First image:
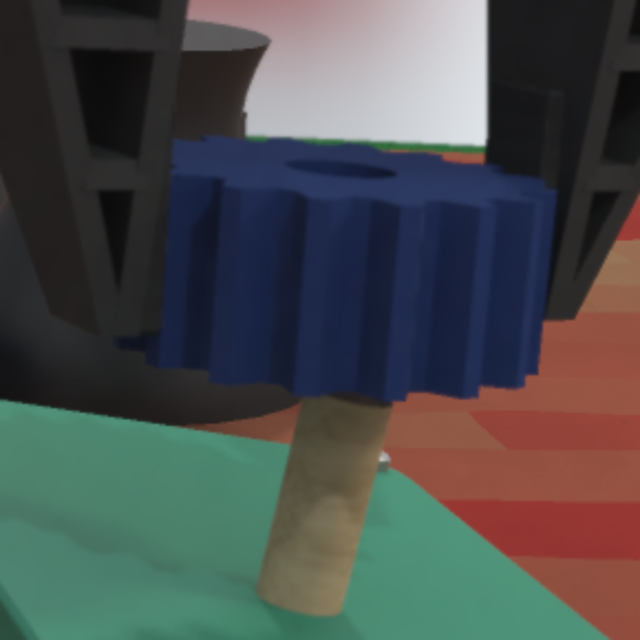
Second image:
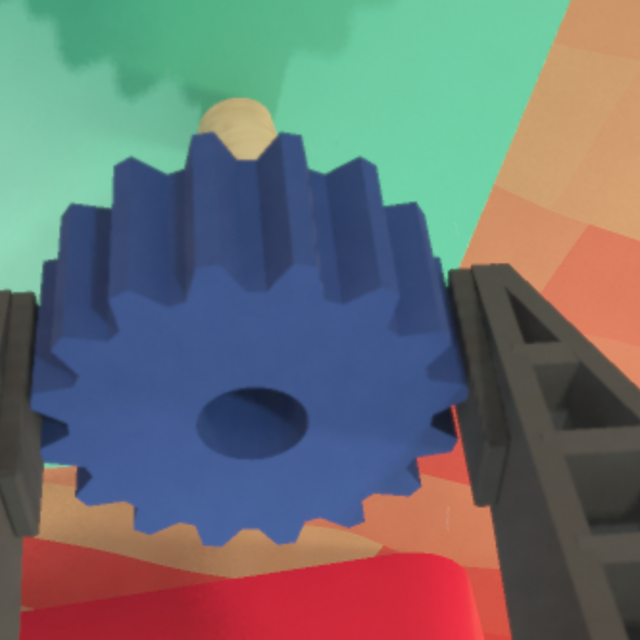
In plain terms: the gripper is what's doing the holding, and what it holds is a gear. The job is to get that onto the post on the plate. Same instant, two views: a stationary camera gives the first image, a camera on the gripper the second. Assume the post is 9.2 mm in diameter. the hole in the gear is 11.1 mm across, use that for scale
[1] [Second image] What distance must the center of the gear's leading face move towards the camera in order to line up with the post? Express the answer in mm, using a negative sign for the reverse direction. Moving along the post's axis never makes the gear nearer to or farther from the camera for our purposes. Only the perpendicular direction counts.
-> -0.6
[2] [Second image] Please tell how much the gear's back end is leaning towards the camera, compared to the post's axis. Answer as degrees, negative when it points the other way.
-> 5
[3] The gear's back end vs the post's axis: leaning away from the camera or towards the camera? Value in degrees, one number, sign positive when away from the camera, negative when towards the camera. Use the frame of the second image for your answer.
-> -5
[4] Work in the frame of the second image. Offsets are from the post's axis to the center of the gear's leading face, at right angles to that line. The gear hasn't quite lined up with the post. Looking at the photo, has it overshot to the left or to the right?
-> It has overshot to the left.
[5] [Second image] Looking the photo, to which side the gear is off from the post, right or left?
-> Left
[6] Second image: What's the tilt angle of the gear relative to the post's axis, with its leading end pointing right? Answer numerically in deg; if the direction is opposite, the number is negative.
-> 8
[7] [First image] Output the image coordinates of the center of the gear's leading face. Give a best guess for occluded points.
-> (326, 351)
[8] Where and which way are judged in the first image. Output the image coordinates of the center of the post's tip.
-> (349, 393)
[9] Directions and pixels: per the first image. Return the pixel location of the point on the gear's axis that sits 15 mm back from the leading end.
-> (338, 202)
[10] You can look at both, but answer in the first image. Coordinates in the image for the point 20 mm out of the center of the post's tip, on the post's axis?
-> (396, 203)
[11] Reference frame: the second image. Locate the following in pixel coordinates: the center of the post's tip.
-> (273, 261)
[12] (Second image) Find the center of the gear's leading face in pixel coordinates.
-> (244, 295)
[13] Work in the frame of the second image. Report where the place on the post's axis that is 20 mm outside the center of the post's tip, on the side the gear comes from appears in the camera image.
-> (314, 402)
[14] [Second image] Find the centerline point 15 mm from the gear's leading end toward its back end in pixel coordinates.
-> (251, 399)
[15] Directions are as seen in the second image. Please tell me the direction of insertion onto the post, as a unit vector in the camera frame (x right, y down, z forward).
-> [-0.23, -0.81, 0.55]
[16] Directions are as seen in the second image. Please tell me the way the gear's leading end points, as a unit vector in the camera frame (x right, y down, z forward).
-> [-0.09, -0.79, 0.61]
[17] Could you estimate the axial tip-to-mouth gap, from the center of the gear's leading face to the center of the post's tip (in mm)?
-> 4.1 mm
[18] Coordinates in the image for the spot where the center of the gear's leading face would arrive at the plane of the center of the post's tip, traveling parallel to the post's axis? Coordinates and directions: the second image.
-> (237, 267)
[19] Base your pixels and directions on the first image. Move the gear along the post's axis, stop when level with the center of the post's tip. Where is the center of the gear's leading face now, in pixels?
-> (316, 390)
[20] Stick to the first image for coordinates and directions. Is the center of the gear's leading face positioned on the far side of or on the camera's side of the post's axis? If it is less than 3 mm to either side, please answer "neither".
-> neither
